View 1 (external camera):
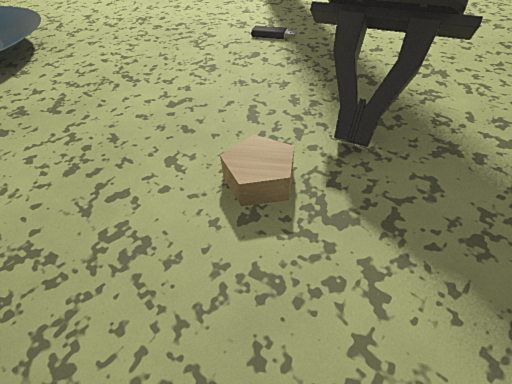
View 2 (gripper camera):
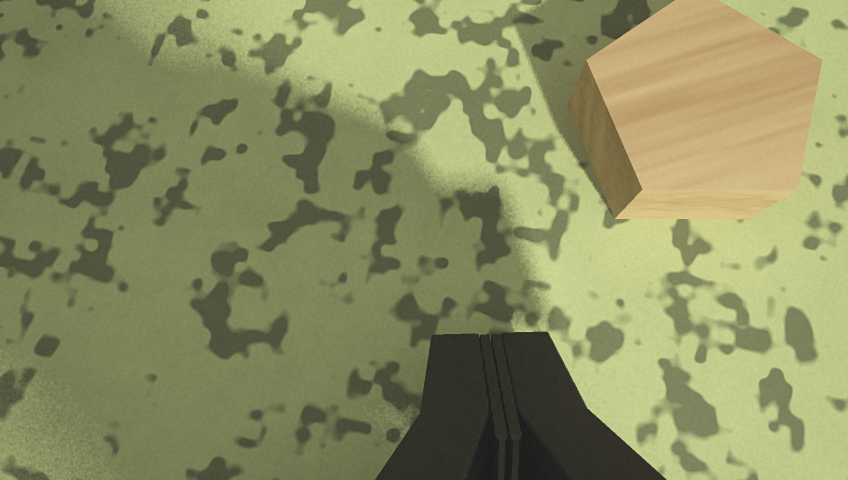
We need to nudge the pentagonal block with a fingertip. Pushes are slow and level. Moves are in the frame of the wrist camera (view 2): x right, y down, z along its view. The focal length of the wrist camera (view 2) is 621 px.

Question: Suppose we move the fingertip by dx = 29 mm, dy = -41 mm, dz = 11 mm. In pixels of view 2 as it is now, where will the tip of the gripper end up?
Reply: (630, 157)

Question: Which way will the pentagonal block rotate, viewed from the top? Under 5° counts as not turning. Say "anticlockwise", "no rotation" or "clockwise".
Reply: no rotation
